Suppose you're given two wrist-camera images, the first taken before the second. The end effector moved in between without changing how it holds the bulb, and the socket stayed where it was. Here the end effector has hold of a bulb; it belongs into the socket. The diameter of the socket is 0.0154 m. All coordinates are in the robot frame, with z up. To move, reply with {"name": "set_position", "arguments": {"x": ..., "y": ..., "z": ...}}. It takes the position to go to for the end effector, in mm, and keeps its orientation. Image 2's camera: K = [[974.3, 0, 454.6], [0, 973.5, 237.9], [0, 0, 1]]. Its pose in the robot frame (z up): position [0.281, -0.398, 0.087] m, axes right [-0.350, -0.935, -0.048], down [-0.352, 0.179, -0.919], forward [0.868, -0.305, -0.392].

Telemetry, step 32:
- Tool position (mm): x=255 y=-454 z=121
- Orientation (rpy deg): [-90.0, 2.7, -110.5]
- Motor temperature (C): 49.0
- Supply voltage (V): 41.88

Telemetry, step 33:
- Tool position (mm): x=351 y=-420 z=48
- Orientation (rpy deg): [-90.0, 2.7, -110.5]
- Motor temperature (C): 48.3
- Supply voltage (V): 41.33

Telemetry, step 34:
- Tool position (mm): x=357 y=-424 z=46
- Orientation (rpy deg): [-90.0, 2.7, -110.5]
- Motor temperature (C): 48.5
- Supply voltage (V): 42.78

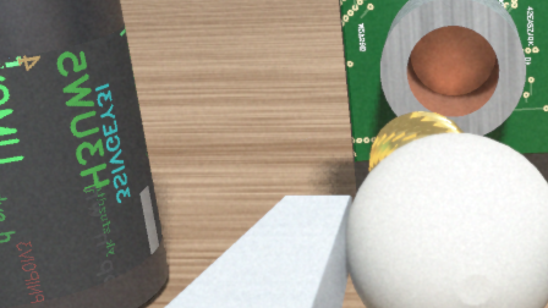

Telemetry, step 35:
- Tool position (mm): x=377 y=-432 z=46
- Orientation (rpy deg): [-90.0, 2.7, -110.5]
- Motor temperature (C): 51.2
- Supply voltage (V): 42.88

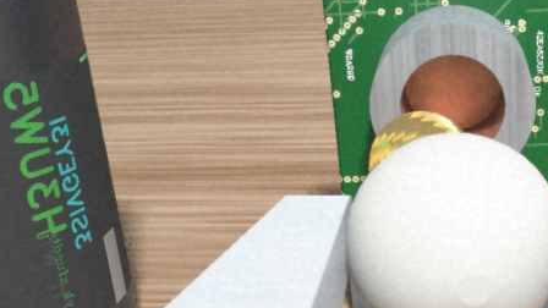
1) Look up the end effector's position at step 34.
x=357 y=-424 z=46

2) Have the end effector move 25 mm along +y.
{"name": "set_position", "arguments": {"x": 377, "y": -407, "z": 46}}
